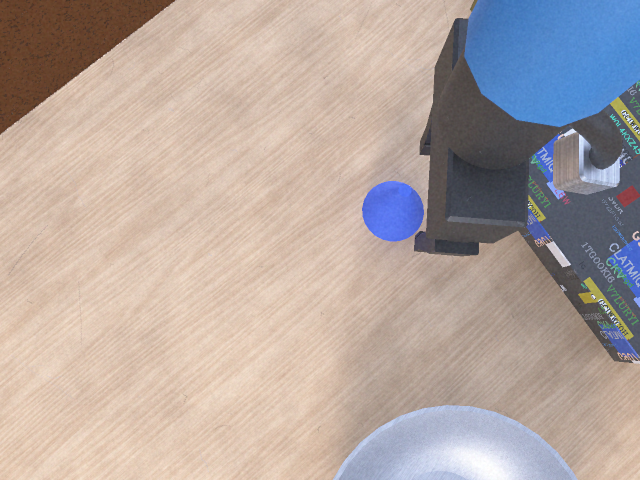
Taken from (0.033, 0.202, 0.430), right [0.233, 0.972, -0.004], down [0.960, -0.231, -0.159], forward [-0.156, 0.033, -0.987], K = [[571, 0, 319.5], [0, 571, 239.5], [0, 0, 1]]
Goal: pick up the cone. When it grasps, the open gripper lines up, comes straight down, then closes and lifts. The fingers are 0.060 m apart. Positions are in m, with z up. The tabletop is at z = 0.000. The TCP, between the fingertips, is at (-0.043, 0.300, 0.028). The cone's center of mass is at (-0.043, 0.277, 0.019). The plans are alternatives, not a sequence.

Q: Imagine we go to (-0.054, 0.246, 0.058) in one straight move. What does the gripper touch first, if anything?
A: Nothing

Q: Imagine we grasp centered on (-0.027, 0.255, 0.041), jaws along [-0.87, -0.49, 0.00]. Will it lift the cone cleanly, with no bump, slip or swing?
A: No

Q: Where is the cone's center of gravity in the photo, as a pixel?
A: (396, 205)

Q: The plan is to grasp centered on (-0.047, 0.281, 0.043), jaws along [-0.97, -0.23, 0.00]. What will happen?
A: It's held firmly, and lifts cleanly.

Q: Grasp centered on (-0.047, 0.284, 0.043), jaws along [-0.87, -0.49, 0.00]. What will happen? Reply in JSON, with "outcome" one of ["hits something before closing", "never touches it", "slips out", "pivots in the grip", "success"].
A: {"outcome": "success"}

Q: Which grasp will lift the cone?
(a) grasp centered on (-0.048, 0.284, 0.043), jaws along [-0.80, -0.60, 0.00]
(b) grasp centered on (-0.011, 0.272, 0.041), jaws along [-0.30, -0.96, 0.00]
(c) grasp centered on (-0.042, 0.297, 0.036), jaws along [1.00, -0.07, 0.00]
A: (a)

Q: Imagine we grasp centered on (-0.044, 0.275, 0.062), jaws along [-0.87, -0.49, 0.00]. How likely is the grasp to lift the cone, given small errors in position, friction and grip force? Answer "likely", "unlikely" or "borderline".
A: likely

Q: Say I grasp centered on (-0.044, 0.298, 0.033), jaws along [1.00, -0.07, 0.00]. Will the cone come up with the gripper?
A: No.

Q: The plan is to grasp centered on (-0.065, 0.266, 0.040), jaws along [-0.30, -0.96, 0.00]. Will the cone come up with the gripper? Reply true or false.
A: false
